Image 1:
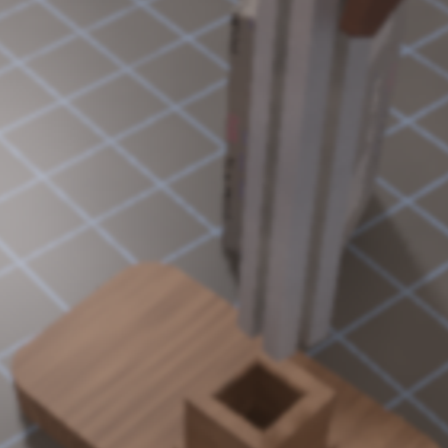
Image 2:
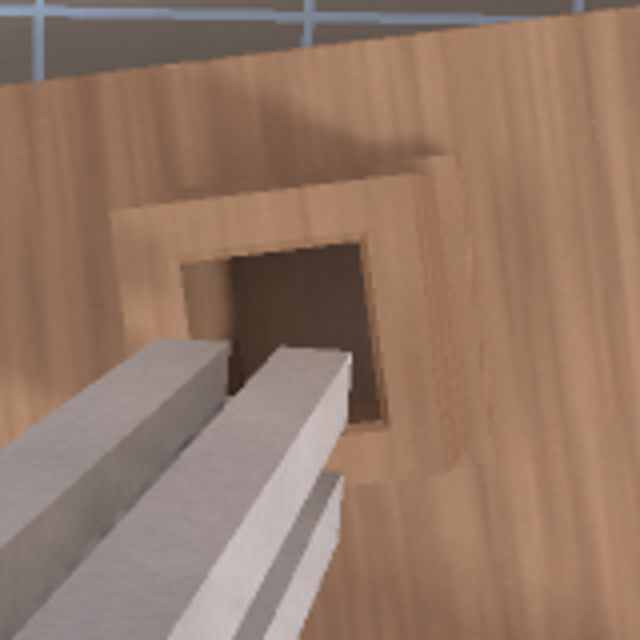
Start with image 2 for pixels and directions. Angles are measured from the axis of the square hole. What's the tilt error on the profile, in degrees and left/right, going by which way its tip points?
4° left

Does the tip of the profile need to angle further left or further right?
Further right

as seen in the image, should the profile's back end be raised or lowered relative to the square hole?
it should be raised.

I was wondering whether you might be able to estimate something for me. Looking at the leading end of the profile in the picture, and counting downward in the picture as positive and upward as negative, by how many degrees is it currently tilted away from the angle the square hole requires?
-4°

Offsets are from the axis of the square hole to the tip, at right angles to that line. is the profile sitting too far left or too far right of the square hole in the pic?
too far right

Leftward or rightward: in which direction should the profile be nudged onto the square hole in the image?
Leftward

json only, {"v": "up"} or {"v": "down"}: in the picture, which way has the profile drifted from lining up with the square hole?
{"v": "down"}

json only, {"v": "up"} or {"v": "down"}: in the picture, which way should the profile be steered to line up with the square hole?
{"v": "up"}

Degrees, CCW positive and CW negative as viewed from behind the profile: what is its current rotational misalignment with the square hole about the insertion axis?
-12°

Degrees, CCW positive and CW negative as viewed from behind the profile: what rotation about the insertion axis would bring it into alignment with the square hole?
12°
